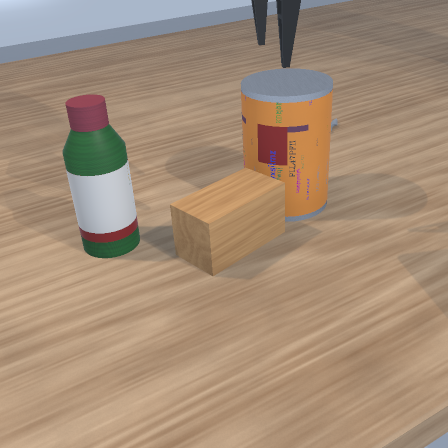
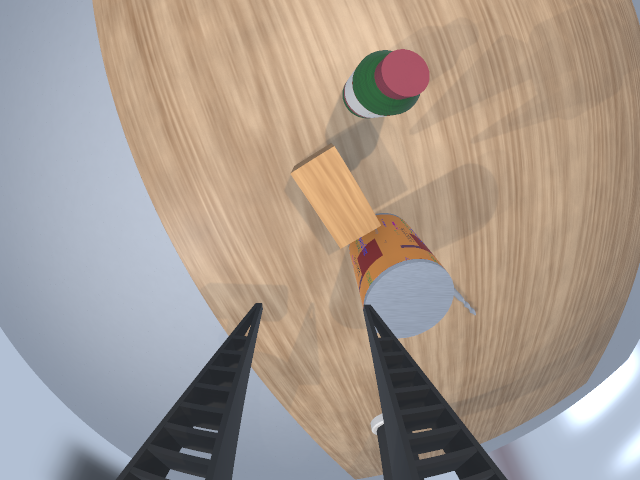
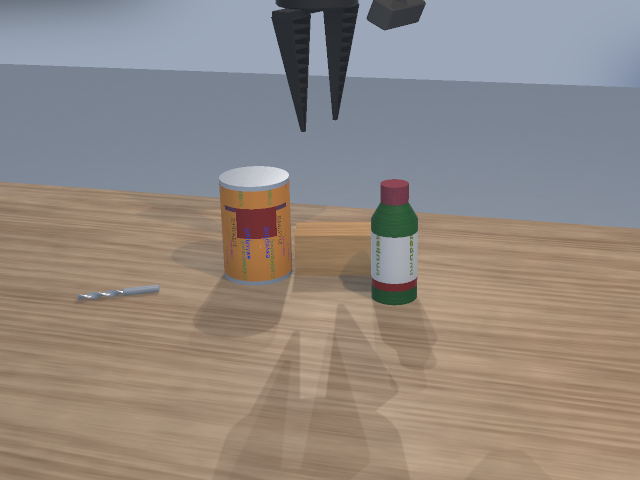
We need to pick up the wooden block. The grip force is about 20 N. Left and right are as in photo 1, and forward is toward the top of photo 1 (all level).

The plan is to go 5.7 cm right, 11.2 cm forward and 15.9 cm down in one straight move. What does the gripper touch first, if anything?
The can
